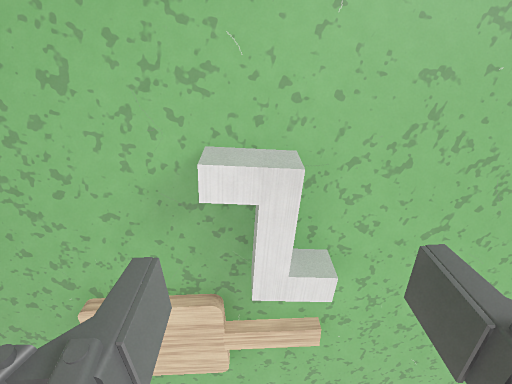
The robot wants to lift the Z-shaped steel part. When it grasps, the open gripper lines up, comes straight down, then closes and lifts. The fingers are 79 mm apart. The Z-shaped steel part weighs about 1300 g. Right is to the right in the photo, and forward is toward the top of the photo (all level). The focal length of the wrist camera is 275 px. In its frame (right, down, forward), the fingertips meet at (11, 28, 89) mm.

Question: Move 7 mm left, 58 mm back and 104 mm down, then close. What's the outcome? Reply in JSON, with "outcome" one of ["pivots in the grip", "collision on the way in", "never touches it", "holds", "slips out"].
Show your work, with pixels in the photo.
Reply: Open fingertips: (204, 234) and (308, 229)
Their height above the table: 18 mm
Way in: clear.
The fingers overlap it by 15 mm from their tips.
Width at the pads: 26 mm
Once gripped, the pads press on it head-on.
Weight: about 1300 g
Center of mass: (273, 229), 0 mm horizontally from the middle of where it's gripped
The pads can hold that.
Answer: {"outcome": "holds"}

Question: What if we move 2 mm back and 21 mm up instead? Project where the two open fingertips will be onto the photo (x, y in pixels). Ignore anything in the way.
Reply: (146, 351) and (450, 337)

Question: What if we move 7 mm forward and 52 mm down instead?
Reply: (192, 189) and (357, 182)
